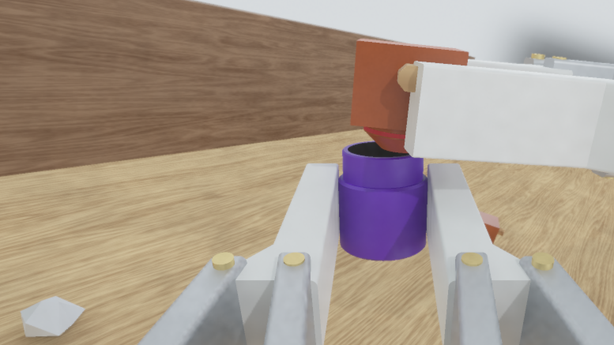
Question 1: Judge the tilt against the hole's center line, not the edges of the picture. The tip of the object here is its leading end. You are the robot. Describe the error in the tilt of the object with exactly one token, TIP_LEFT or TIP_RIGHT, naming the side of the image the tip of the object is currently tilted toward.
TIP_LEFT

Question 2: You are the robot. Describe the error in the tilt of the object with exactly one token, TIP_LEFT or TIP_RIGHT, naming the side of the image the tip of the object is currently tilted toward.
TIP_LEFT

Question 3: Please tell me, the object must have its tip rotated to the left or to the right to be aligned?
To the right.

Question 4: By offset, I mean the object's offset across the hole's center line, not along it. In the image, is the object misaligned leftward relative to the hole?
No

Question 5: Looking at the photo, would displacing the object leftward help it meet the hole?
Yes

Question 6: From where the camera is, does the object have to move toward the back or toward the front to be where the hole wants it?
back

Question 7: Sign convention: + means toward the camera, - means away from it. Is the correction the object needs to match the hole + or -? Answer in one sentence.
The correction is -.

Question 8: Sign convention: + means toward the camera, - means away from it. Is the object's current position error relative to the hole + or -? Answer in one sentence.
The error is +.
